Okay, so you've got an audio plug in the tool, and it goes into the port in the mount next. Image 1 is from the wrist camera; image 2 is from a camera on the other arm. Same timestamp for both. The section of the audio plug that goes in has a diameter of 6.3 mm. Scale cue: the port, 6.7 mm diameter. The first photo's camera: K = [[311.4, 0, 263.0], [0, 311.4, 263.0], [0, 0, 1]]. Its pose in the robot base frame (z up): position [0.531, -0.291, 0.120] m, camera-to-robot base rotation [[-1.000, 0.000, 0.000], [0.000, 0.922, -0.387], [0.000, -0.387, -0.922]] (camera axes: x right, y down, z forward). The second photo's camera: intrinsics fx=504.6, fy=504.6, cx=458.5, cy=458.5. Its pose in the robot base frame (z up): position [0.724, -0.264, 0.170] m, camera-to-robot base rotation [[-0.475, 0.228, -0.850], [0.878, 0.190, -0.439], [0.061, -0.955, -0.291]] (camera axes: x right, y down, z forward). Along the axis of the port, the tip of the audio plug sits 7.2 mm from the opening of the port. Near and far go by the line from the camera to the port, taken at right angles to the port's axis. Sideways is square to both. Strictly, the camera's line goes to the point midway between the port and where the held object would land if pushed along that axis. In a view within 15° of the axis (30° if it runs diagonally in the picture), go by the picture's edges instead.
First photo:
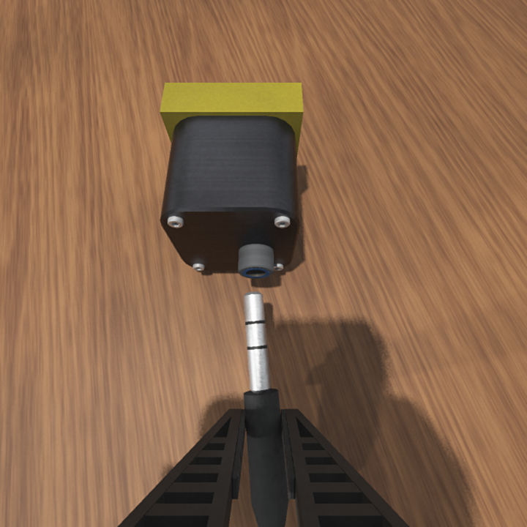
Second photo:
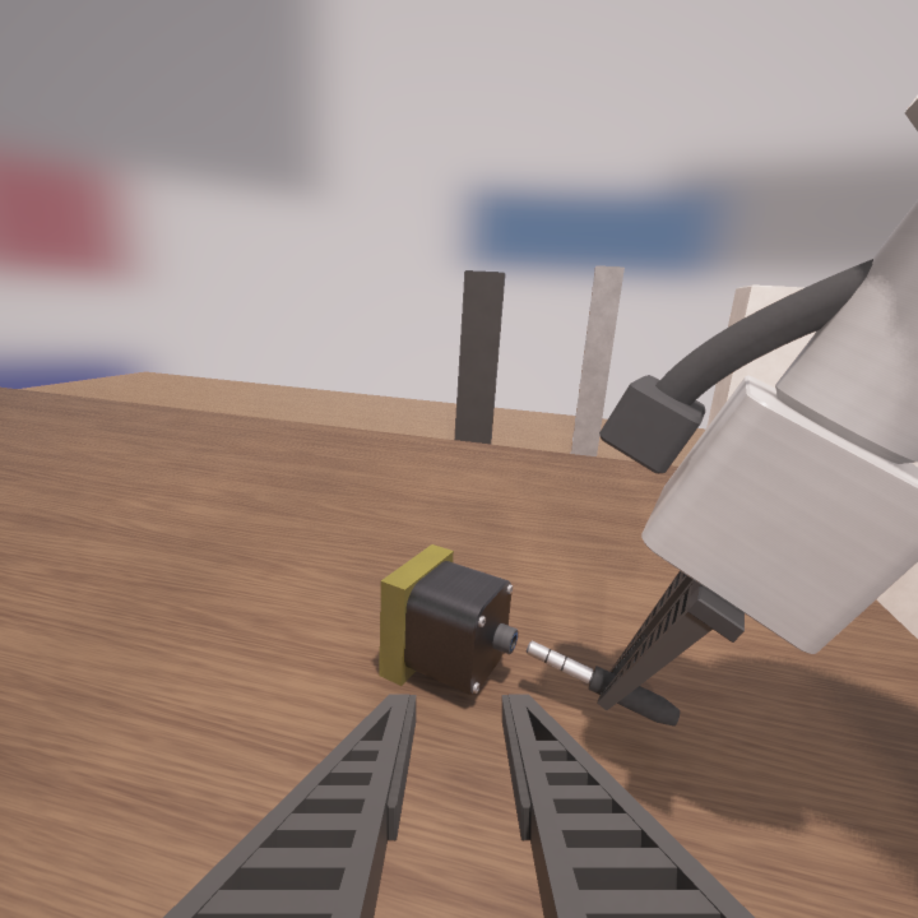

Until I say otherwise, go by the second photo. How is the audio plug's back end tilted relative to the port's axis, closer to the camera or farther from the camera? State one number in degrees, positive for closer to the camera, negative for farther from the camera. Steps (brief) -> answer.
If it were straight, the audio plug would be seen about 77° from end-on
It's seen about 87° from end-on
Its back end leans 87 - 77 = 10° farther from the camera, so its tip points closer to the camera
Answer: -10
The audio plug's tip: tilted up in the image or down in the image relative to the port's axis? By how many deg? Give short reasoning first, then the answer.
Tip at (527, 646)
50 mm back along its center line: (638, 699)
If it were straight, that would be at (642, 689)
The difference has a component of 10.7 px down in the image
At about 2.54 px/mm, that's 10.7 / 2.54 = 4.2 mm
Its back end leans asin(4.2 / 50) = 5° that way, so its tip points up in the image
Answer: 5° up
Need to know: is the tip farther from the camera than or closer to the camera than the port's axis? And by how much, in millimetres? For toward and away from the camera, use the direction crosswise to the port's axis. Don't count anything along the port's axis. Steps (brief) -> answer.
The second photo: tip at (527, 646), port at (513, 641)
The first photo: tip at (252, 292), port at (255, 273)
Let g be the gap along the axis, d the offset away from the second photo's camera, and s the offset downward in the second photo
s ≈ -0.2 mm
In the second photo it looks 6.6 mm out along the axis: 0.97 g + 0.26 d = 6.6
In the first photo it looks -0.9 mm across the axis (right is positive): 0.81 d - 0.59 s = -0.9
Solving: g = 7.1 mm, d = -1.3 mm
Answer: 1.3 mm closer
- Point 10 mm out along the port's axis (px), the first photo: (255, 302)
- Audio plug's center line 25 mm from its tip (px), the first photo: (259, 374)
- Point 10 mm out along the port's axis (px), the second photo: (534, 649)
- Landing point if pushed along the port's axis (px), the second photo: (513, 641)
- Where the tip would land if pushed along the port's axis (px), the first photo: (253, 272)
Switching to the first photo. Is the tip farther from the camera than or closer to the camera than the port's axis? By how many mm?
1.0 mm closer
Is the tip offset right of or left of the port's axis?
Left
